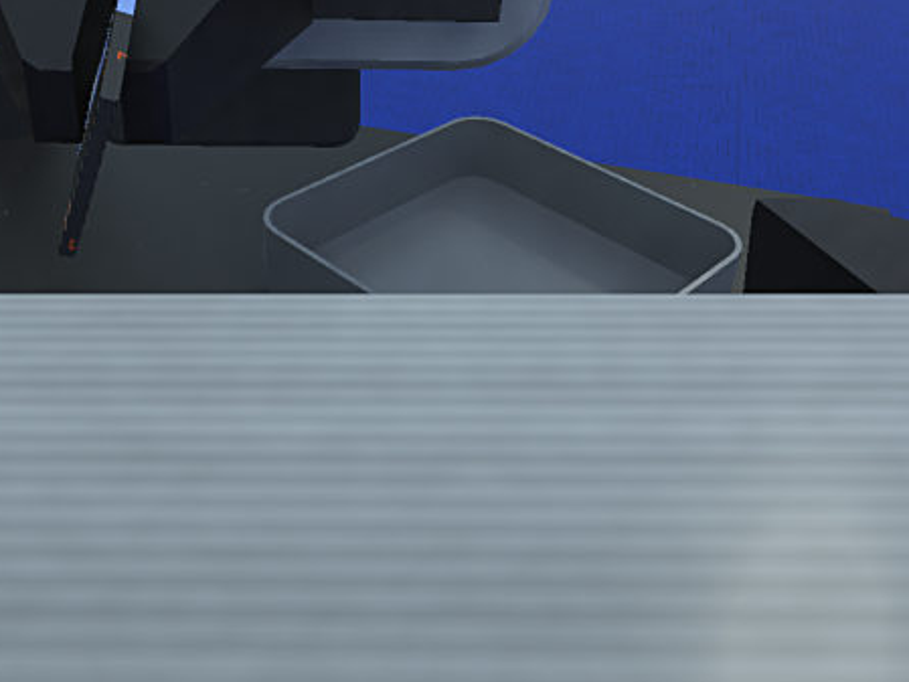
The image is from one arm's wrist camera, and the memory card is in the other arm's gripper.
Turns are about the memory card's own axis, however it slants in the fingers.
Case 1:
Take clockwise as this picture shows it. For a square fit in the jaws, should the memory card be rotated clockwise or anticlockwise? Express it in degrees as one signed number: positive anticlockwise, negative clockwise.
18

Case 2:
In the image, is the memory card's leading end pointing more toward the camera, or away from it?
Toward

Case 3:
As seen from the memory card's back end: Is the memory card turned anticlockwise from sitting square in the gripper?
Yes
